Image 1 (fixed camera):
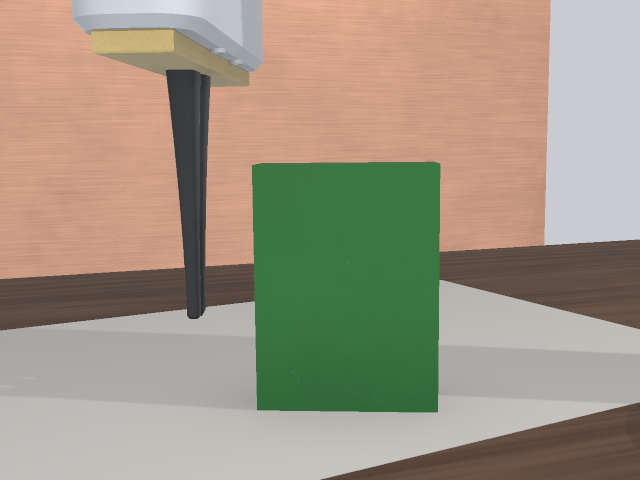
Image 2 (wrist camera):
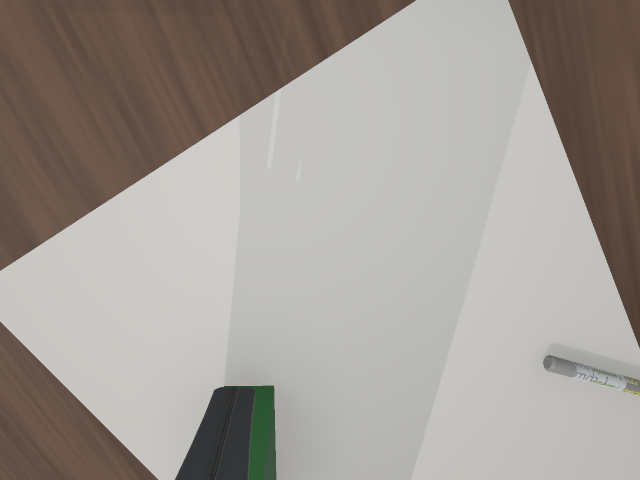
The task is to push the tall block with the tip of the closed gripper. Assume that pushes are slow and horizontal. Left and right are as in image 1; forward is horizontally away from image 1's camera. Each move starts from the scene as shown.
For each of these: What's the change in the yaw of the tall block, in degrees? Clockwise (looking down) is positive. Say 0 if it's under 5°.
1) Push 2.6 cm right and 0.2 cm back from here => 0
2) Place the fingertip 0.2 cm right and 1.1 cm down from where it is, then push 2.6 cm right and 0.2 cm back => 0
